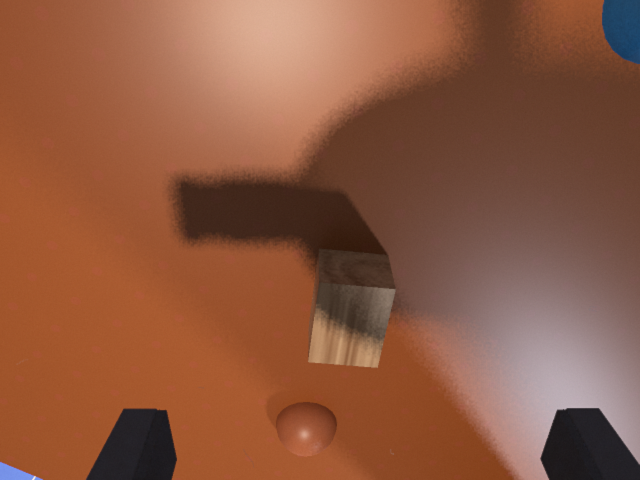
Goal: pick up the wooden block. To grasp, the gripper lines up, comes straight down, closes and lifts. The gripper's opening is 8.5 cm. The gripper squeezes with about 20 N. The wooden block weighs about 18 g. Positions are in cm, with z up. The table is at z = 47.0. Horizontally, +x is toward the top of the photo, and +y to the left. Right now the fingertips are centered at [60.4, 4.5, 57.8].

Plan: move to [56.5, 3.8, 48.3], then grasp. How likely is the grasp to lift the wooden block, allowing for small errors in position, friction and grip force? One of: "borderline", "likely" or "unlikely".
likely

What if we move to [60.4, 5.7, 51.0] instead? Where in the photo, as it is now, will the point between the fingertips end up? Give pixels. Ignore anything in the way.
[311, 267]
